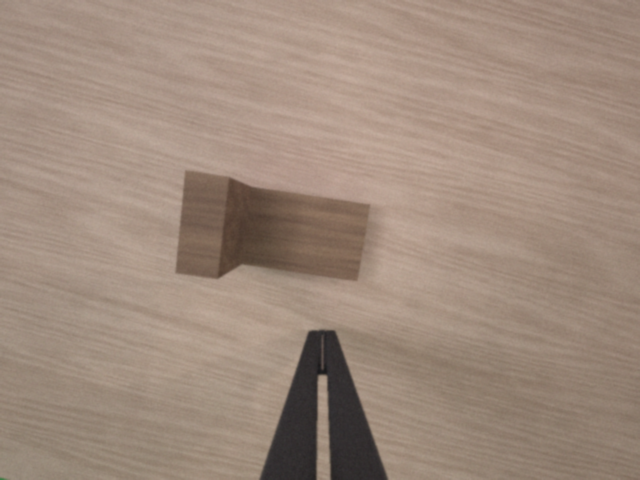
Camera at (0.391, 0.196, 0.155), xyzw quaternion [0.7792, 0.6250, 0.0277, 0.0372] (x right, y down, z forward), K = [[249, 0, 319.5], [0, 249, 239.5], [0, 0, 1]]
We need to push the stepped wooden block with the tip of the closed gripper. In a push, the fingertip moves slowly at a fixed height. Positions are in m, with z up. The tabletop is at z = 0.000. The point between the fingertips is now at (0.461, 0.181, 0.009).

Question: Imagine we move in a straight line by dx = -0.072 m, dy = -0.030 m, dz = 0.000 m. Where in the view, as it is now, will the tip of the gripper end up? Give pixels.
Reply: (244, 228)

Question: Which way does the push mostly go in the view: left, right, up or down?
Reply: up

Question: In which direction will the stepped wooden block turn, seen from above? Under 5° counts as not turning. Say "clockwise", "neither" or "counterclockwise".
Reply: clockwise

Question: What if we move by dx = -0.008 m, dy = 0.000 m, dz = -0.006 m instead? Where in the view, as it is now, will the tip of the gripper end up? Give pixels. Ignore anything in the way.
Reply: (319, 317)

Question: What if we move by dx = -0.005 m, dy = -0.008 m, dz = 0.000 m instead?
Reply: (307, 328)

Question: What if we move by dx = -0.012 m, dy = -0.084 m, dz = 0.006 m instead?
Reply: (178, 349)
